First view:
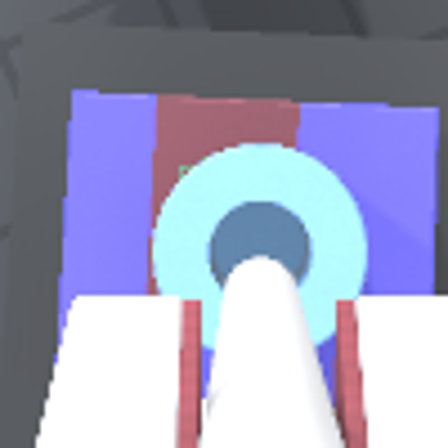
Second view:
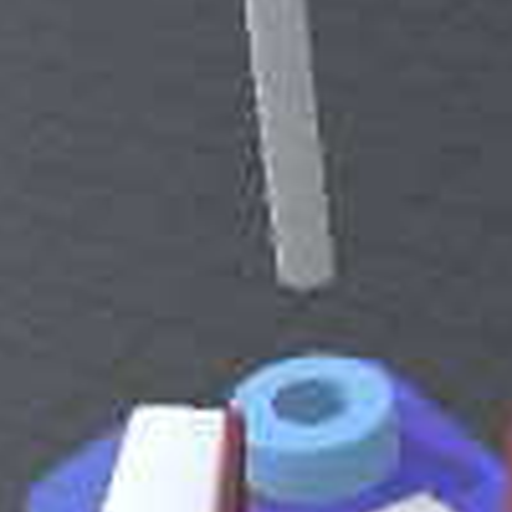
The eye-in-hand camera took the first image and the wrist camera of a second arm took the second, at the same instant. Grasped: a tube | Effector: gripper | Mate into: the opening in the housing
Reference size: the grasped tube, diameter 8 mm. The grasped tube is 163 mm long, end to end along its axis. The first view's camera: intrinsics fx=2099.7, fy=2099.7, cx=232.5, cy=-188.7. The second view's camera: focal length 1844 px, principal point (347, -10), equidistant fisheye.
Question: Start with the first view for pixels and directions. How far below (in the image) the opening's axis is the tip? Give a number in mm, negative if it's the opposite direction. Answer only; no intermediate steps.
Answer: +3.2
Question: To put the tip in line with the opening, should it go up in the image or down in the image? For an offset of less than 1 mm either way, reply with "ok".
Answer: up
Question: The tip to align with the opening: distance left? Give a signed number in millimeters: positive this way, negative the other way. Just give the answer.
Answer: -0.2
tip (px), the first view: (260, 295)
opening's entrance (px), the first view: (260, 253)
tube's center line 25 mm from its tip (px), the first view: (262, 314)
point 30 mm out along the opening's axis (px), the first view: (262, 267)
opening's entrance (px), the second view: (311, 400)
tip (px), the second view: (305, 273)
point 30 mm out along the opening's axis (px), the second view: (292, 239)
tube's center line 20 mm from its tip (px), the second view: (292, 157)
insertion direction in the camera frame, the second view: [0.09, 0.92, 0.39]
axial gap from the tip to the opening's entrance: 25.5 mm
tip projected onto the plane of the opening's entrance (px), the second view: (321, 410)
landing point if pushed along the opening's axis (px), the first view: (259, 280)
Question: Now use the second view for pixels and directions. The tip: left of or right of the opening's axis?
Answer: right
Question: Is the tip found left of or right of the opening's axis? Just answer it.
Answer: right
